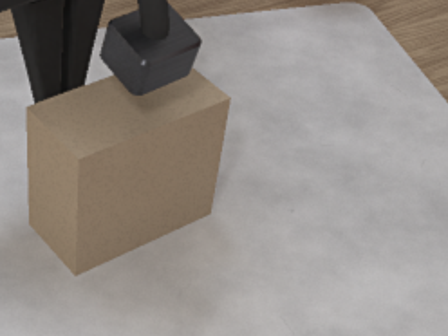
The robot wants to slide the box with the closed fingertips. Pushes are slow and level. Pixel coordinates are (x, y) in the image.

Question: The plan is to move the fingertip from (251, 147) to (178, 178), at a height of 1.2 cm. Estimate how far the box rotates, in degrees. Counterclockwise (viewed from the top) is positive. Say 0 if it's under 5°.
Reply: 0
